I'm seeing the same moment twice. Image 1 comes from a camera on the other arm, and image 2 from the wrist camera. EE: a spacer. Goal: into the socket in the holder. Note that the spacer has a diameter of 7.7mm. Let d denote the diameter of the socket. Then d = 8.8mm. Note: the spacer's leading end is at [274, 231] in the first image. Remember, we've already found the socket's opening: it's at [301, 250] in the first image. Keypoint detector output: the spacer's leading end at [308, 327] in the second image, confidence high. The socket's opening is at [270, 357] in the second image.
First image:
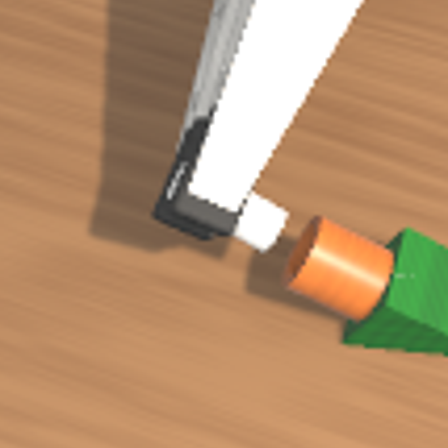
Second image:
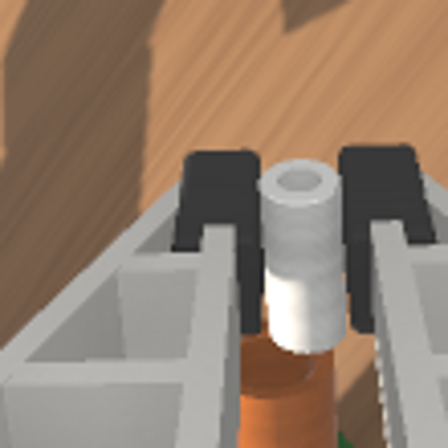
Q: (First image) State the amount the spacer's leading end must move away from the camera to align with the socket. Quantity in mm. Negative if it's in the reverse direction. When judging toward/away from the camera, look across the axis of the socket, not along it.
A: -4
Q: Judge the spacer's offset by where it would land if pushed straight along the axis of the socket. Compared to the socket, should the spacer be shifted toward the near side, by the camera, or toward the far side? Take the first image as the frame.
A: Toward the near side, 4 mm.
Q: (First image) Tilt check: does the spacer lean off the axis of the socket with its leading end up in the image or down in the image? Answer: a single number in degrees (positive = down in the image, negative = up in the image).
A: 4
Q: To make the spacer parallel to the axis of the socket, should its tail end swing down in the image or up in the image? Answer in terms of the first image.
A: Down
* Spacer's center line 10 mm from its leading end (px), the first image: [220, 201]
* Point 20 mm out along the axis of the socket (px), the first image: [188, 195]
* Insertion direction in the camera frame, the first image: [0.84, 0.41, 0.37]
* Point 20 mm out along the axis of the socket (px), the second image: [259, 188]
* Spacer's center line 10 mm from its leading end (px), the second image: [303, 246]
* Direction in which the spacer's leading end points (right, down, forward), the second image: [0.10, 0.89, 0.45]
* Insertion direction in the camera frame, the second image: [0.09, 0.91, 0.40]
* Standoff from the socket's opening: 5 mm
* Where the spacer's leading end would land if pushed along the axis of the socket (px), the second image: [310, 364]
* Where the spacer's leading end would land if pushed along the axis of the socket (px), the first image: [298, 243]
